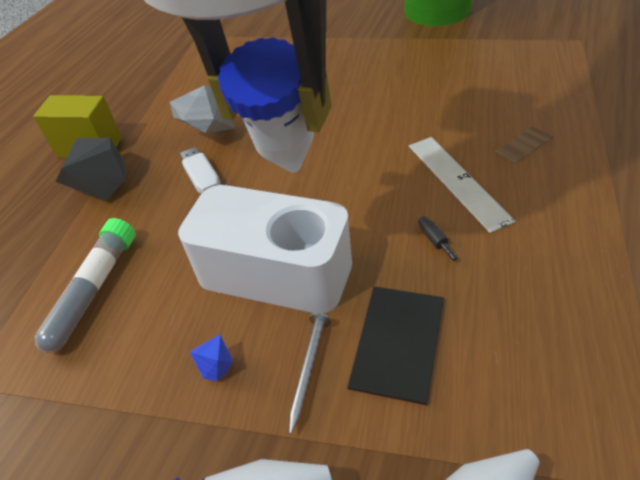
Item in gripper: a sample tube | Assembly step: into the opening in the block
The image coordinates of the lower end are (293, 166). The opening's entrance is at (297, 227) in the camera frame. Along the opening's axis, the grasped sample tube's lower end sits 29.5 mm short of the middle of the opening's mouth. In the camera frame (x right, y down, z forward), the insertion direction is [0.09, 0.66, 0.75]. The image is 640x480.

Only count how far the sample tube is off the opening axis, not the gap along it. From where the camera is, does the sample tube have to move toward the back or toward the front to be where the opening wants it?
front
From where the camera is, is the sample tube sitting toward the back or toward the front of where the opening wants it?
back
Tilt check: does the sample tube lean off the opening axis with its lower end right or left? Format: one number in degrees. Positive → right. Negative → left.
5.3
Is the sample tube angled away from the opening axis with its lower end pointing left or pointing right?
Right
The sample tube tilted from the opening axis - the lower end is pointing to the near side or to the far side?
Far side
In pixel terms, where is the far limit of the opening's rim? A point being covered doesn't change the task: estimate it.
(293, 207)
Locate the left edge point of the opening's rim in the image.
(269, 232)
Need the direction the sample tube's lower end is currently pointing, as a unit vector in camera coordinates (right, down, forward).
[0.14, 0.42, 0.90]
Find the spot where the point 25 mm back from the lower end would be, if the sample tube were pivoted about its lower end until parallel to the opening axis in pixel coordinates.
(287, 126)
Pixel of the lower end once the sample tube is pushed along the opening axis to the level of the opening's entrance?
(301, 206)
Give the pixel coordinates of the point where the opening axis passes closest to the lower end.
(289, 186)
